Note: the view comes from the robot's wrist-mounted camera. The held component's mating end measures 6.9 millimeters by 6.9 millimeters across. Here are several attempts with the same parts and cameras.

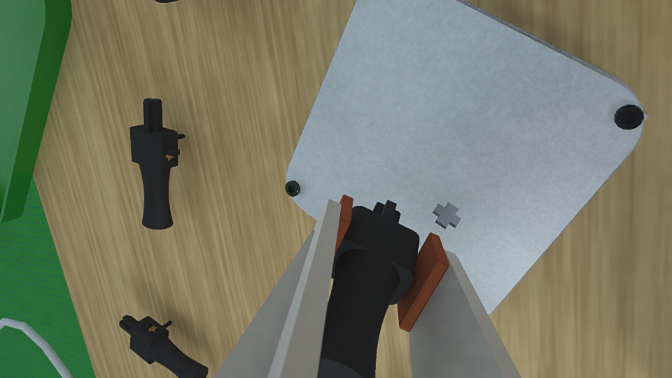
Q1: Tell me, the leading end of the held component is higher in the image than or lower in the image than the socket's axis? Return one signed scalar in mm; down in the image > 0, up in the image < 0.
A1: -6

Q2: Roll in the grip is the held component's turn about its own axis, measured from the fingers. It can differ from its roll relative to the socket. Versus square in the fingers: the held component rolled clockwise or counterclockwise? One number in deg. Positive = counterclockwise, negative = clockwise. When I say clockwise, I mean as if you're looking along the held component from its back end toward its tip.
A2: 1.0

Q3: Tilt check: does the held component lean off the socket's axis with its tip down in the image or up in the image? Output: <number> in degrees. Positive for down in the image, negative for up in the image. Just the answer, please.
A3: -10.3

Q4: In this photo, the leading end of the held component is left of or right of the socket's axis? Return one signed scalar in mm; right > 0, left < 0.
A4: -11

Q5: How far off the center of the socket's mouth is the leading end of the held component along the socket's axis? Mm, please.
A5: 18 mm

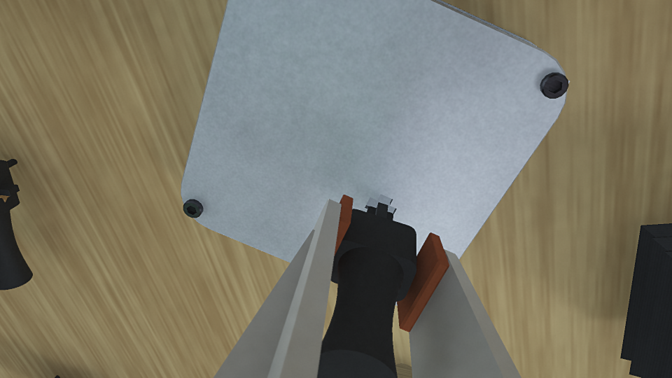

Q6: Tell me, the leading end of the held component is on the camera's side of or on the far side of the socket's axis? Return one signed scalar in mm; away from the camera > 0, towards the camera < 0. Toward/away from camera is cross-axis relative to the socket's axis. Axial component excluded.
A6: 0

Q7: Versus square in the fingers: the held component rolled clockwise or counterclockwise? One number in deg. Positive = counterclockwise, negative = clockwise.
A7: 8.0

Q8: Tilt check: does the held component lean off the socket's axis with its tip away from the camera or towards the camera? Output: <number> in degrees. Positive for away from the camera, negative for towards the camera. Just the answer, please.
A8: 1.9

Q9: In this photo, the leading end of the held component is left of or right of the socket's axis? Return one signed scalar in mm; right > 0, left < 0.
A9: 0

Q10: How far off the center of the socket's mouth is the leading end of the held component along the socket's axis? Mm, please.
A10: 2 mm

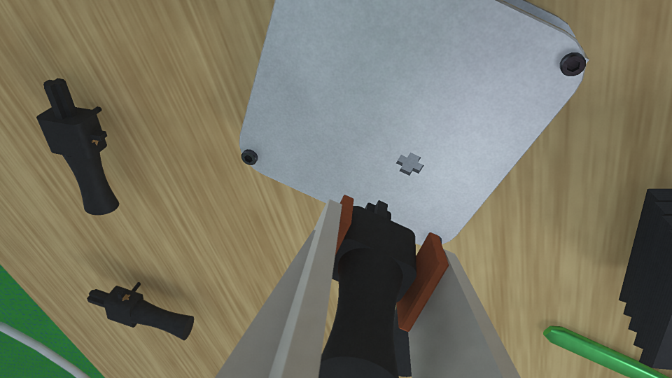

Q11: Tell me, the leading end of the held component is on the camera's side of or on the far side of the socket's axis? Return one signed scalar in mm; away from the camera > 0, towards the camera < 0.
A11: 0

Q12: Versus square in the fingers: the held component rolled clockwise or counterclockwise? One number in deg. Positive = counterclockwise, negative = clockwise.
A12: -1.1

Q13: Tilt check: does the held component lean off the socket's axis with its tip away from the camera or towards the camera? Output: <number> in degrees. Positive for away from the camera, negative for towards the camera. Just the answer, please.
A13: 10.6

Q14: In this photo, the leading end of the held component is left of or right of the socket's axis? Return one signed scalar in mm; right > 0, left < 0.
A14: -6

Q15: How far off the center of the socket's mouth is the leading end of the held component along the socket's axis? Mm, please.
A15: 25 mm

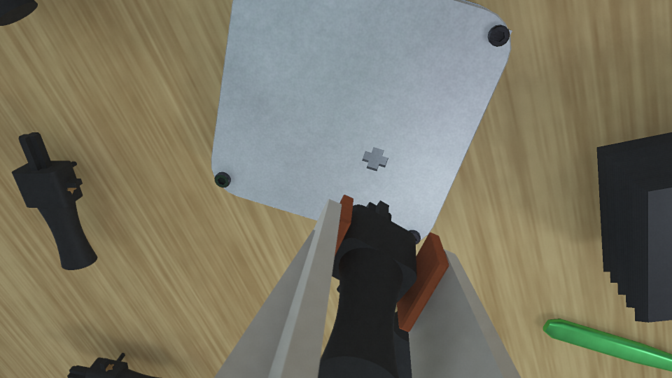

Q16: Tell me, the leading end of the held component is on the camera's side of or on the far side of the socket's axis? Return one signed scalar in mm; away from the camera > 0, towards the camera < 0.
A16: 2

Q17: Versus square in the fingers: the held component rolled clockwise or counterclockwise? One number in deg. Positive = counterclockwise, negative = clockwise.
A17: -6.7

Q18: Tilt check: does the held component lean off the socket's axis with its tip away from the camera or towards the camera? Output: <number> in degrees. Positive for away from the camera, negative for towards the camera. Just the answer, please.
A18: 0.0

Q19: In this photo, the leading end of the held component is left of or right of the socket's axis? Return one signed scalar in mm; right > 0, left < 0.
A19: 3

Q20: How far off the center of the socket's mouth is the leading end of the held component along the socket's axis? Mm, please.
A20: 30 mm

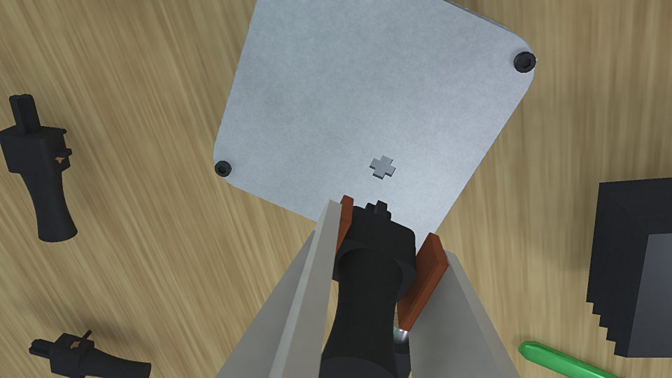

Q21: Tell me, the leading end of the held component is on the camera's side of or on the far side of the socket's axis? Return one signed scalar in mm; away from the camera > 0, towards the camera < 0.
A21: 0

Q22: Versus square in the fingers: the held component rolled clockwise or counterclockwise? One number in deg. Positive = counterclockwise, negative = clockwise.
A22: 0.0

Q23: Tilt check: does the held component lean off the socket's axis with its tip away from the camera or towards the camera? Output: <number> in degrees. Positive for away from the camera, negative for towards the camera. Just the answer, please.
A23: 0.0

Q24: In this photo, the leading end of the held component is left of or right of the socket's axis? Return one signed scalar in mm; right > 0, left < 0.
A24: 0

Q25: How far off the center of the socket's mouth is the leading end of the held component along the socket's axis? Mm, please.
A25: 28 mm

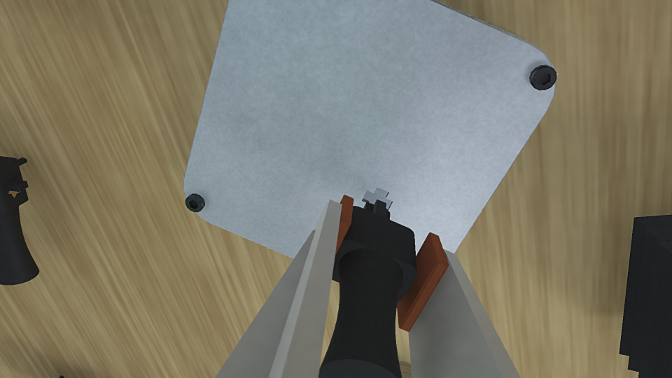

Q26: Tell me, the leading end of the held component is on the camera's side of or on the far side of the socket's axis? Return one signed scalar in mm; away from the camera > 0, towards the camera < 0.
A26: 0

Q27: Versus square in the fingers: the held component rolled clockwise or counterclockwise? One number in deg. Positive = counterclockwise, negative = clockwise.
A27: 0.0

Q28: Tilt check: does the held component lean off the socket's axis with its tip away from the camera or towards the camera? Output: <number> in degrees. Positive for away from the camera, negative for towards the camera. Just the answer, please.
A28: -2.2

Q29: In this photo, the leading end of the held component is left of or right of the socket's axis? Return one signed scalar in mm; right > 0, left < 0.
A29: 0

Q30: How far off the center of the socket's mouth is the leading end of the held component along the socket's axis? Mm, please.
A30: 5 mm

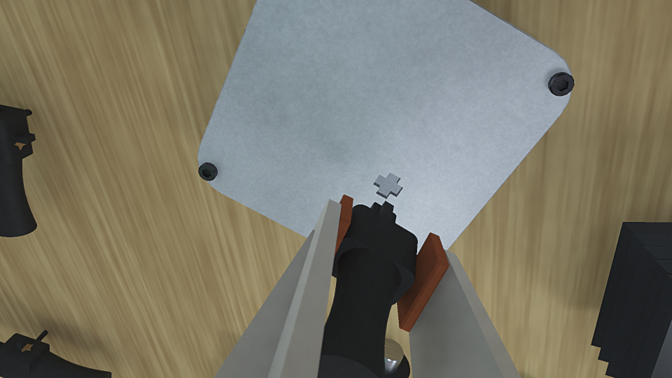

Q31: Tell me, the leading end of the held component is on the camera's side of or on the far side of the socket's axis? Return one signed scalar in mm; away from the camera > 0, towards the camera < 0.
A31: 2

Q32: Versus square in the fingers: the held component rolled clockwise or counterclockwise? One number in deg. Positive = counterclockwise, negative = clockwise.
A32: -6.3

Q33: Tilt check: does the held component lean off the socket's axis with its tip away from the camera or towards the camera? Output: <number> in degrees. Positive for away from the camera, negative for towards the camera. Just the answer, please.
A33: -0.4

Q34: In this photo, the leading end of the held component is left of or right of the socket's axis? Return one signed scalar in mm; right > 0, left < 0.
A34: -1

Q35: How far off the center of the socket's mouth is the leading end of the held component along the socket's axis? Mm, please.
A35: 12 mm

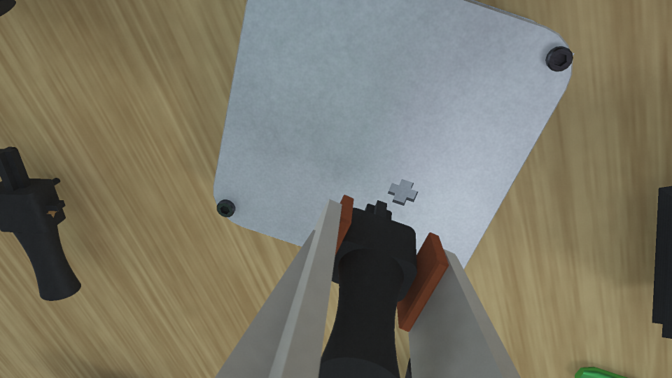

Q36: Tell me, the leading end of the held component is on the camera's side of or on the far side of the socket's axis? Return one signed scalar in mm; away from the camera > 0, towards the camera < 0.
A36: 1

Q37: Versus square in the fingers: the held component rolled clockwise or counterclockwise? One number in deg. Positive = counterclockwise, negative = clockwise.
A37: 5.1

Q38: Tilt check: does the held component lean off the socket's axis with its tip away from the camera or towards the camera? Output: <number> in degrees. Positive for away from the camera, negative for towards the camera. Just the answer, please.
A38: 0.0

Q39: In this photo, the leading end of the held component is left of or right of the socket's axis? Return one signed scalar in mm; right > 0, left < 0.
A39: -6

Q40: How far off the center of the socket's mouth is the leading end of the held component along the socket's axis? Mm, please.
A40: 10 mm
